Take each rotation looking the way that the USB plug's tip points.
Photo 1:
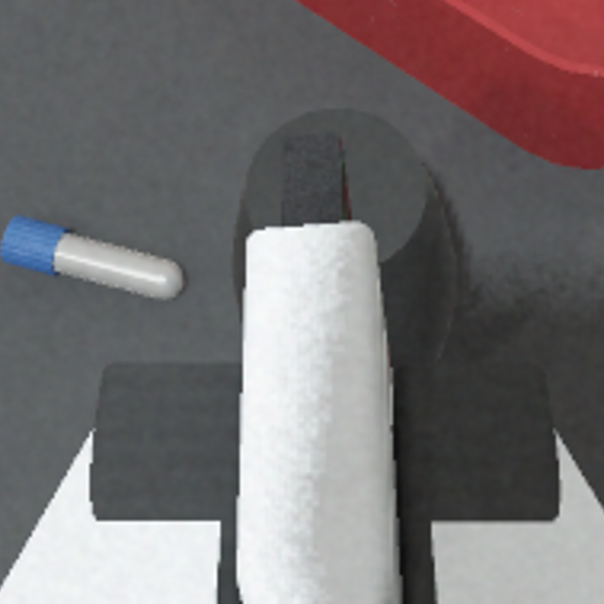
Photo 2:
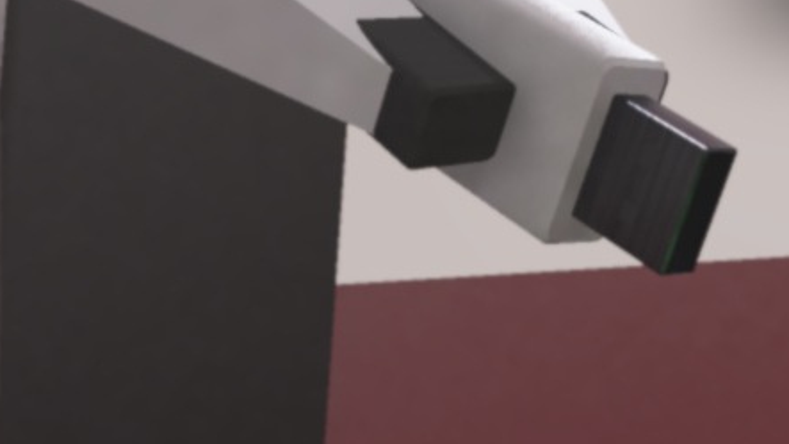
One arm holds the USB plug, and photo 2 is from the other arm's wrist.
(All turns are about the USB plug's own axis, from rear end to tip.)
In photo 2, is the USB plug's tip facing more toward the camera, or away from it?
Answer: toward

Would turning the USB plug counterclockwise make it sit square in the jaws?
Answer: no
